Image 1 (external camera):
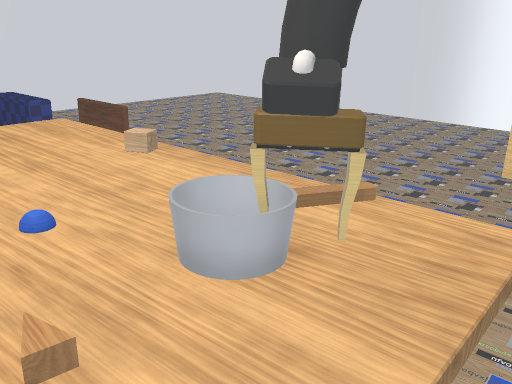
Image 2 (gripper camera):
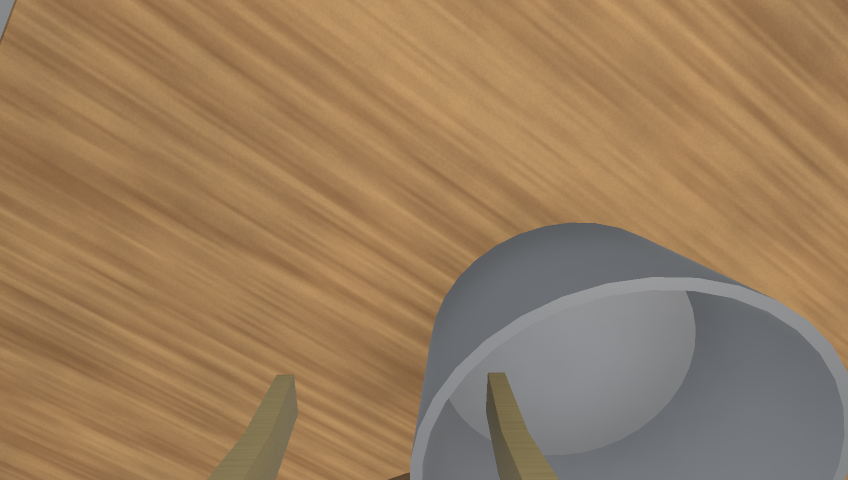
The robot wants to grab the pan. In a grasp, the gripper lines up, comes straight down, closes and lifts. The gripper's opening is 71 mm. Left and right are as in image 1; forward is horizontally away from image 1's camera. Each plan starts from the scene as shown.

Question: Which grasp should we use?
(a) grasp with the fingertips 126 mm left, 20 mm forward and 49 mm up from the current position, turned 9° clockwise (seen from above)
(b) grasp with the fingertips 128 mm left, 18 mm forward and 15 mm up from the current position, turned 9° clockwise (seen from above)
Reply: (b)

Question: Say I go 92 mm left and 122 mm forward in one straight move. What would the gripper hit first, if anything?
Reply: The pan

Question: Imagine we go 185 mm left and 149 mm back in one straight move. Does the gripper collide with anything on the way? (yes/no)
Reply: yes

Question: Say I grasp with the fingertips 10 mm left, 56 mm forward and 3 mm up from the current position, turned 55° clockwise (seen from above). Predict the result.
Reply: A finger hits the pan on the way in.

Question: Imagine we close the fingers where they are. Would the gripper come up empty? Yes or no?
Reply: No

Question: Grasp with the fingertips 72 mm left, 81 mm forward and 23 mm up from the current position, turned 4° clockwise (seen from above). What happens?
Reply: The fingers miss it, and close on air.

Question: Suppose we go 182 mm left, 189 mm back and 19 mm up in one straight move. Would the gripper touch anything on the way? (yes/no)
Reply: yes
